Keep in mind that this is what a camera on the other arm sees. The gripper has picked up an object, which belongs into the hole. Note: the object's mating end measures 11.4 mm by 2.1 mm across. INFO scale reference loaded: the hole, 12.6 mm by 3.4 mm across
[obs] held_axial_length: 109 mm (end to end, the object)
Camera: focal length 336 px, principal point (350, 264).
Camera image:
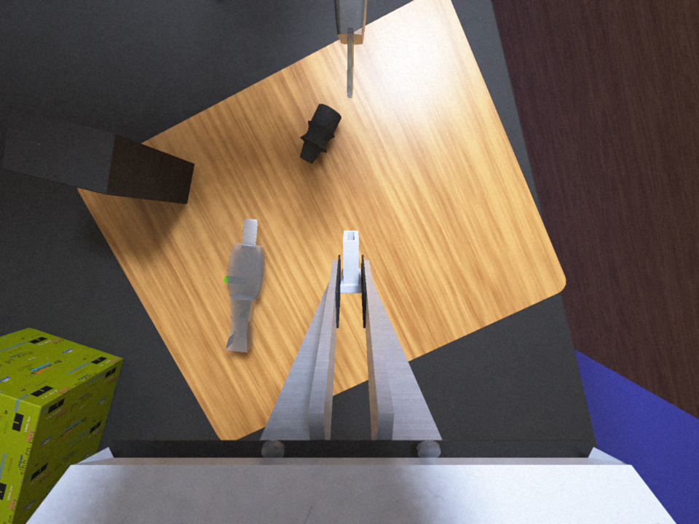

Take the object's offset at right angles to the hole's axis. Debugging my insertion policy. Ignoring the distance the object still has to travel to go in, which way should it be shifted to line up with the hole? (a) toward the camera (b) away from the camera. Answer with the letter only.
a

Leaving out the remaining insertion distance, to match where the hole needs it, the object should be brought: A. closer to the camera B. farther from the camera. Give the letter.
A

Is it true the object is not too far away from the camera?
No
